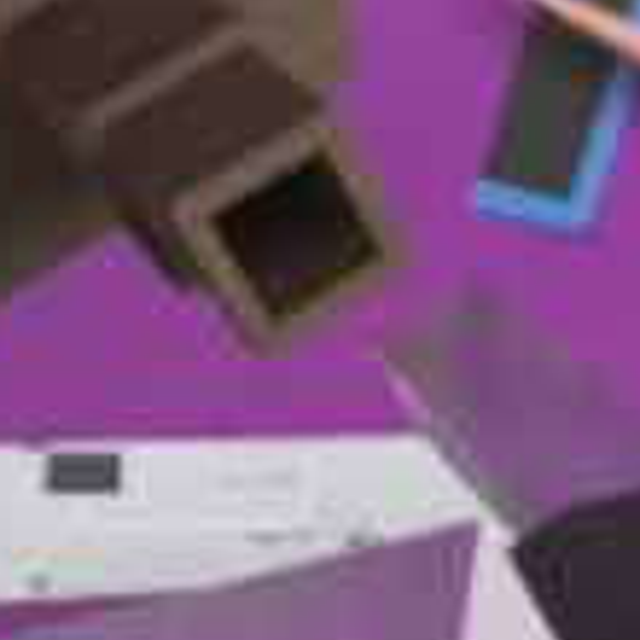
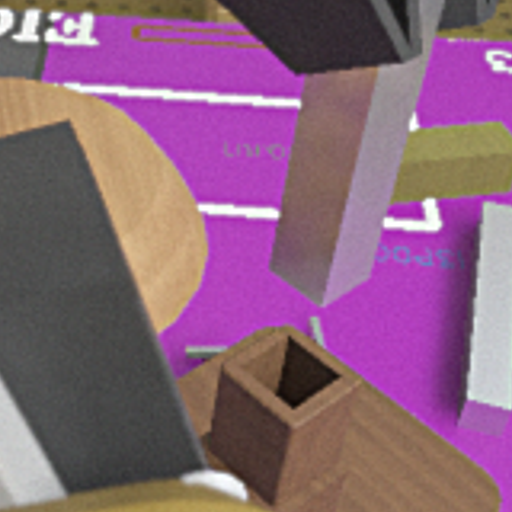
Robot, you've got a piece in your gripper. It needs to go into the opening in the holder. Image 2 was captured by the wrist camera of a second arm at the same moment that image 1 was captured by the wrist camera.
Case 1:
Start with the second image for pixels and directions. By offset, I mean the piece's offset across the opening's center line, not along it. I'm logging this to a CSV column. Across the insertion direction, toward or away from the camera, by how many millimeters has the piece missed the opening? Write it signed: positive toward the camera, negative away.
3.7
